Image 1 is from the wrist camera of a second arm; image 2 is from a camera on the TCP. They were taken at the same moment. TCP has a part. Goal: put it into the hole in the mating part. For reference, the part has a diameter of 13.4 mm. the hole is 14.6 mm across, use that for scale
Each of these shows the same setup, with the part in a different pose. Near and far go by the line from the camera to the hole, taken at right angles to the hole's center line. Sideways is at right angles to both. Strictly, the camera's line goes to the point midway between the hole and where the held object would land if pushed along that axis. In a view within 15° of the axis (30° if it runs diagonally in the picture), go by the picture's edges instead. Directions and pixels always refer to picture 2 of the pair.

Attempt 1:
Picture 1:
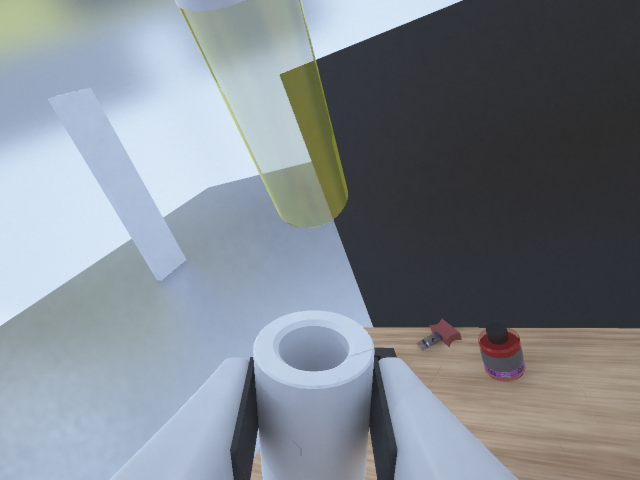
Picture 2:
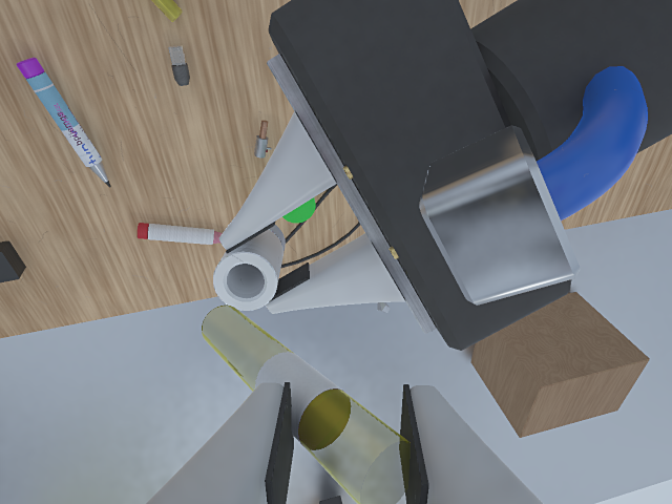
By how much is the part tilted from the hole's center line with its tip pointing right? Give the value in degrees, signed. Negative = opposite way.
-29
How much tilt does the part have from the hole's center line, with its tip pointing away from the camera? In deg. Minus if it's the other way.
19
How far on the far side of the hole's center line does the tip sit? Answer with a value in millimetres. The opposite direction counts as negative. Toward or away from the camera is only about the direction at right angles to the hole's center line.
3.2

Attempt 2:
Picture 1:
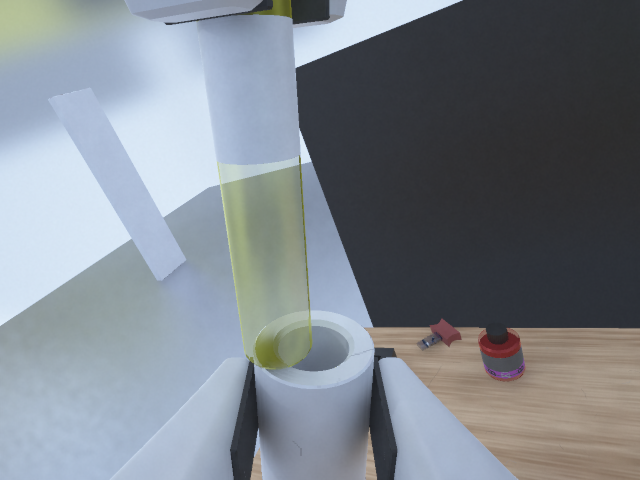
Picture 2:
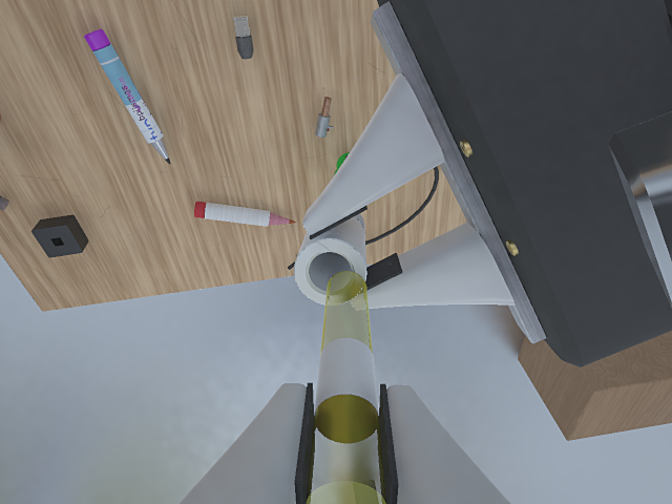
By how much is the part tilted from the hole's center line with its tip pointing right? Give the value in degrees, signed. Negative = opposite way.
-2
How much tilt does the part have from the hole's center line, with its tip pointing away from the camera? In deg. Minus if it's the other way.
-2
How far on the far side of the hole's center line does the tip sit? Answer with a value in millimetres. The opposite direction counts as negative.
4.1

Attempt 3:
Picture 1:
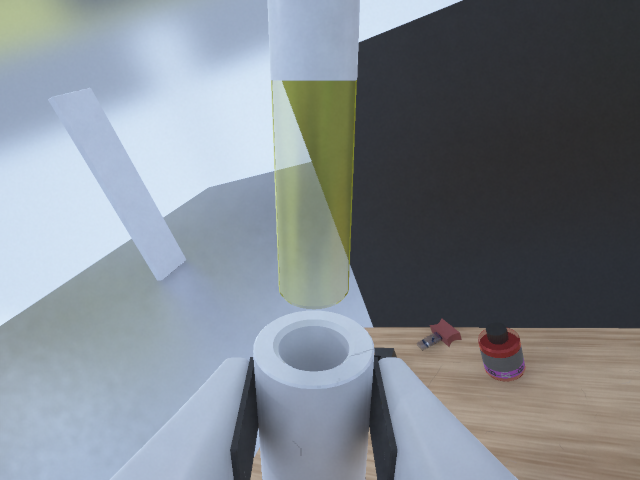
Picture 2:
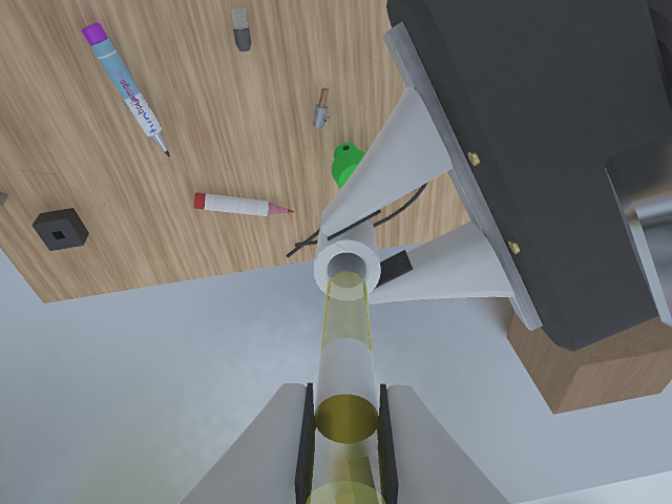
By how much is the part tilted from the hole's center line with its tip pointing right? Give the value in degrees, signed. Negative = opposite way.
0
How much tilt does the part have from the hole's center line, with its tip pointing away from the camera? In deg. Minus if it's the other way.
0
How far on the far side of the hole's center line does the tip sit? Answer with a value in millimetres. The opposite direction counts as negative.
0.0

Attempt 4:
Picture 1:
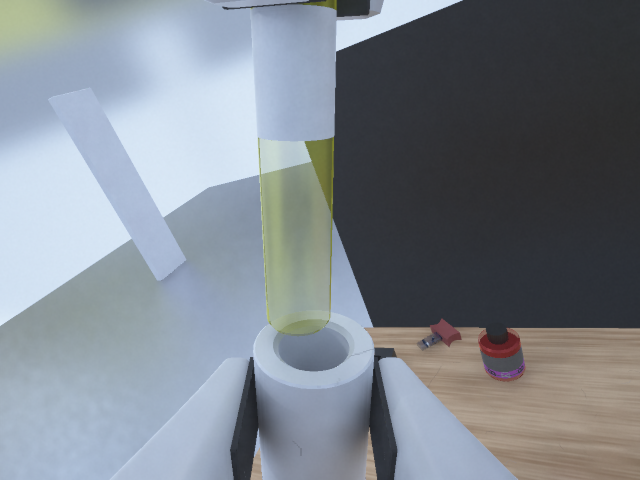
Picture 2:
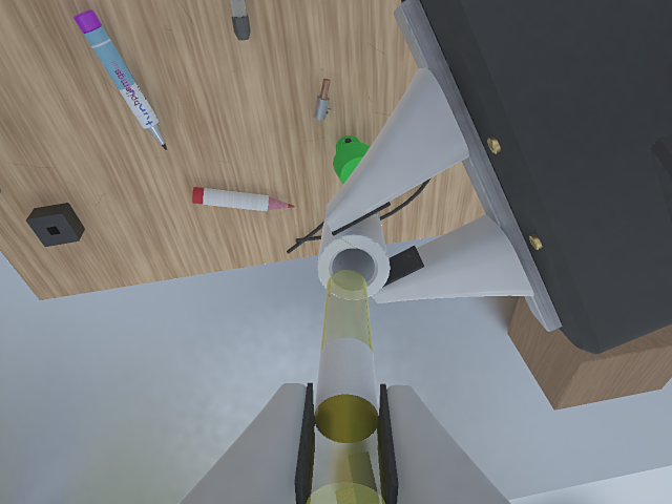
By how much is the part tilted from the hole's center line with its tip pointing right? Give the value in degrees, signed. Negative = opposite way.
0
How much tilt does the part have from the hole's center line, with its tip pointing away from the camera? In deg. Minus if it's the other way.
0
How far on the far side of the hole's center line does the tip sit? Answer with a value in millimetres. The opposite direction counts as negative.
4.9

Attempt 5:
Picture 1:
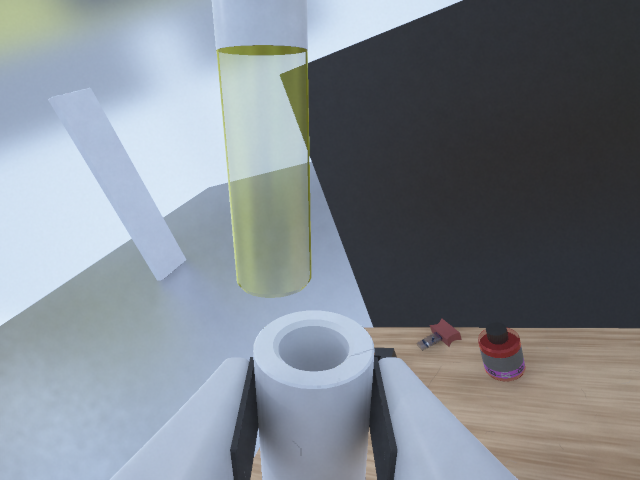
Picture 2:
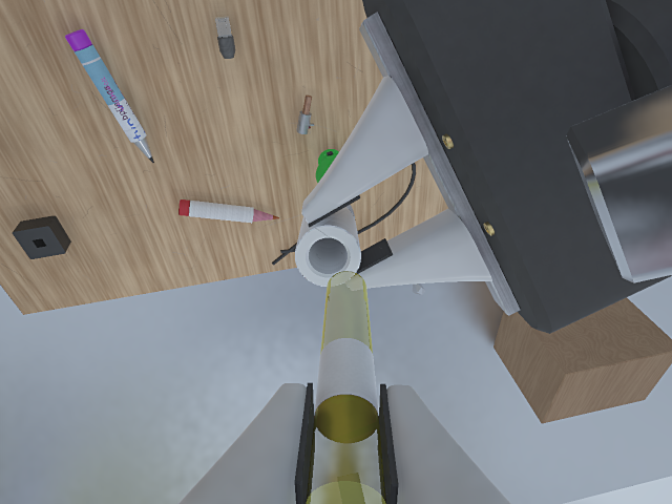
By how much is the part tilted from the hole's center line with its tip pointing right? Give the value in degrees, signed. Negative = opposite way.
2
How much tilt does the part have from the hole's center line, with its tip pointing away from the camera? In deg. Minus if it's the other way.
-2
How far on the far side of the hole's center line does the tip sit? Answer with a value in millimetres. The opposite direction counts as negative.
4.6

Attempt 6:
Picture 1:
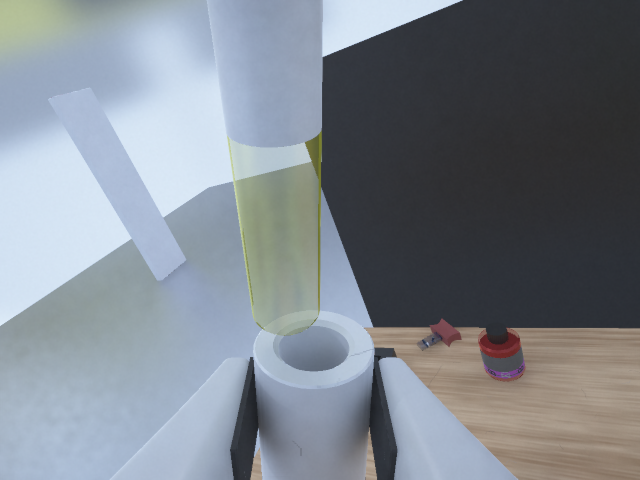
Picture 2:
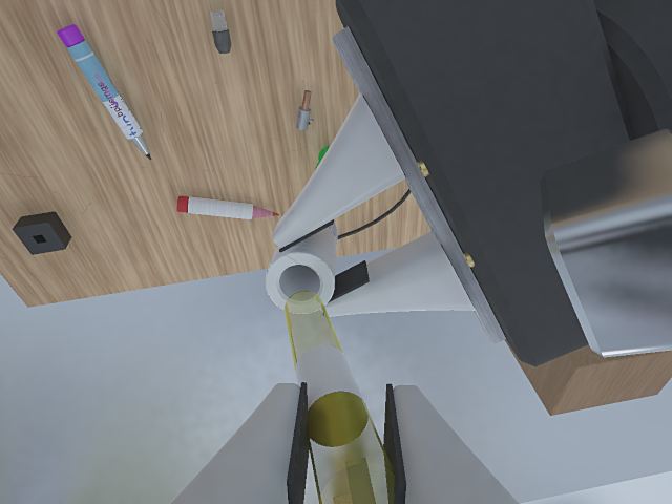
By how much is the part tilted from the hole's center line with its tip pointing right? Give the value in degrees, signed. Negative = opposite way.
-11
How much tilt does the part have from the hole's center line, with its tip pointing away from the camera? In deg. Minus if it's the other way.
10
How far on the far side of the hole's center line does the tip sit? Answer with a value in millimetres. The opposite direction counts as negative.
4.6
